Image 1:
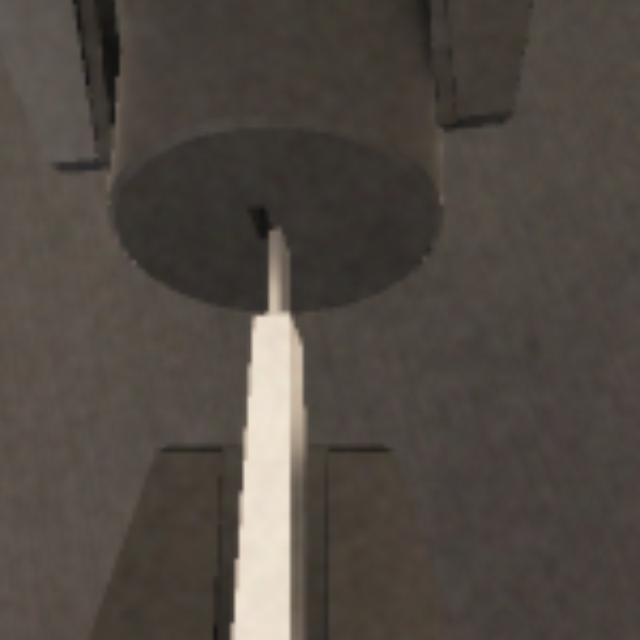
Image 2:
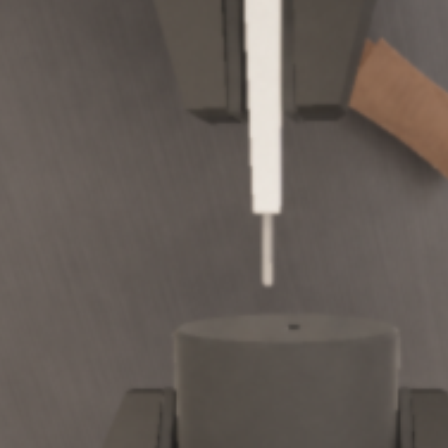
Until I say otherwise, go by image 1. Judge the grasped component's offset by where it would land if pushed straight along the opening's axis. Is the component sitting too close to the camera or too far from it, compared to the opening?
Too close
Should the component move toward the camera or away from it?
away
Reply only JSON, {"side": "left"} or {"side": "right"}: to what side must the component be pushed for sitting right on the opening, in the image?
{"side": "left"}
